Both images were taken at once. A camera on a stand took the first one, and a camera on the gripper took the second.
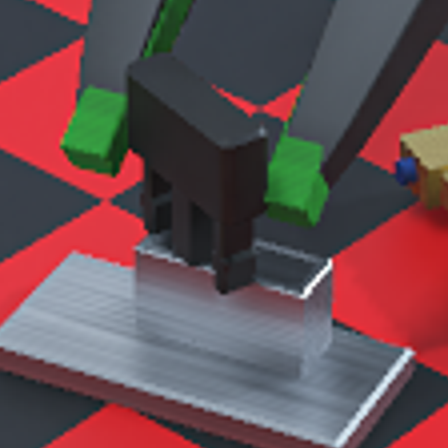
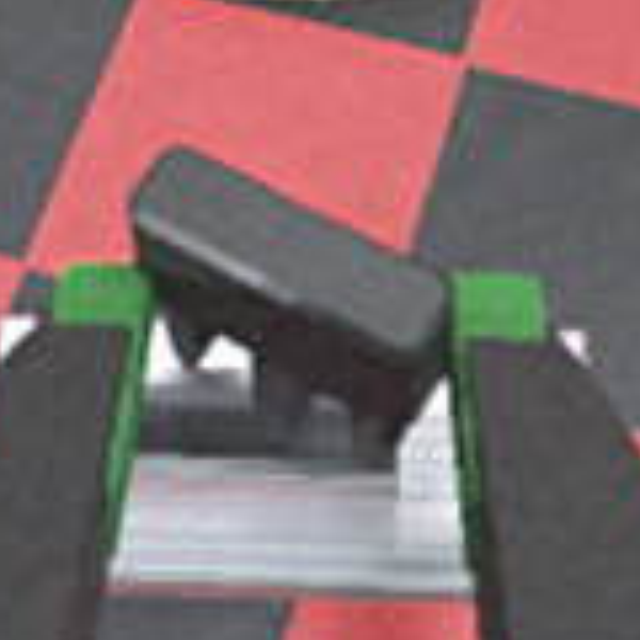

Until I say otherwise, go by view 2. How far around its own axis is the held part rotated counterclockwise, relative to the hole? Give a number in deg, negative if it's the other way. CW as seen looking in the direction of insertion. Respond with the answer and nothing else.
-29

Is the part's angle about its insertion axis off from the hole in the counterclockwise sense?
No.
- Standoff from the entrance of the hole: 0.2 mm
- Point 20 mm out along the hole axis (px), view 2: (234, 341)
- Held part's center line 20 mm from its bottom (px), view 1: (196, 162)
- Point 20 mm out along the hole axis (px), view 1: (232, 161)
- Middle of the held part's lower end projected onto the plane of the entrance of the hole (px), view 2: (290, 392)
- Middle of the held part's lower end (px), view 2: (290, 391)
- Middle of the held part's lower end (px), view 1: (198, 255)

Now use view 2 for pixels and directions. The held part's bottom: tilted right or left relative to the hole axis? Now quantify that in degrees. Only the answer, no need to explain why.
0°

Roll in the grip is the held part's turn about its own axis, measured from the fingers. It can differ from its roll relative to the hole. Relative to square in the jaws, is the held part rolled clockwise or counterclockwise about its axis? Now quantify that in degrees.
29° clockwise
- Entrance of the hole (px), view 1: (233, 253)
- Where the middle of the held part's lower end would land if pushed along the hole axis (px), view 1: (198, 256)
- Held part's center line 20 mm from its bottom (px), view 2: (289, 309)
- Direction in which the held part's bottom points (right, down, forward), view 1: [-0.06, 0.79, 0.61]
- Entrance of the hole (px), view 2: (241, 421)

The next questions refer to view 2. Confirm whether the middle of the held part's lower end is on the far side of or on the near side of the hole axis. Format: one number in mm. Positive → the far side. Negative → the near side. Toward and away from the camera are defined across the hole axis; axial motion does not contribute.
3.1
